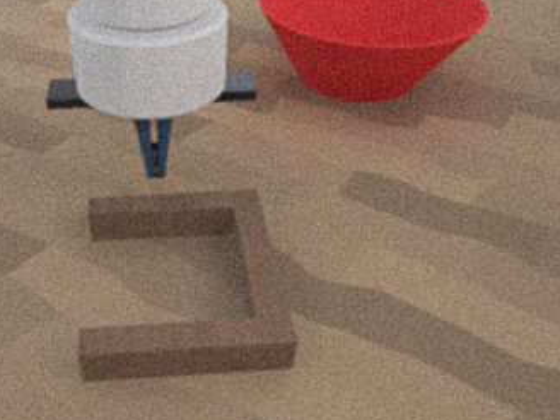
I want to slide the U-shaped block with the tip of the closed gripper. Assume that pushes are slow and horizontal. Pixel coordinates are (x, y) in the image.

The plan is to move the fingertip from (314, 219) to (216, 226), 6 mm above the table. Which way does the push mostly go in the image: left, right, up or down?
left

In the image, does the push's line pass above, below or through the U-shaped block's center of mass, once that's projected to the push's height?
Above it

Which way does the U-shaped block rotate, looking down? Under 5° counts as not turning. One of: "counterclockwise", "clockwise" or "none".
counterclockwise
